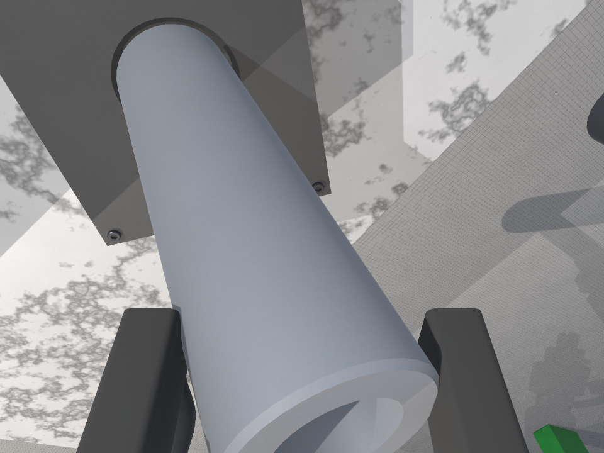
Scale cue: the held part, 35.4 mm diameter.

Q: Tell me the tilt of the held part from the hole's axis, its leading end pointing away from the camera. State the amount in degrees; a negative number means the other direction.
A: 3

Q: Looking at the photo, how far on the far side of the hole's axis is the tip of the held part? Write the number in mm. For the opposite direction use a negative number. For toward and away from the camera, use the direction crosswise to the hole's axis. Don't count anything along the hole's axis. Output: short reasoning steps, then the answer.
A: Leading end at (174, 80), hole at (177, 81)
Gap along the axis ≈ 11.4 mm
Pushed straight in, it lands at (175, 65)
Its miss has a component of 16.1 px toward the camera
Scale that way ≈ 2.75 px/mm
Offset = 16.1 / 2.75 = 5.9 mm
=> -5.9
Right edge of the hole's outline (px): (234, 88)
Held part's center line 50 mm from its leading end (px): (211, 162)
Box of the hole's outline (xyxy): [117, 23, 234, 131]
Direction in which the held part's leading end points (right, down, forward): [-0.37, -0.62, 0.69]
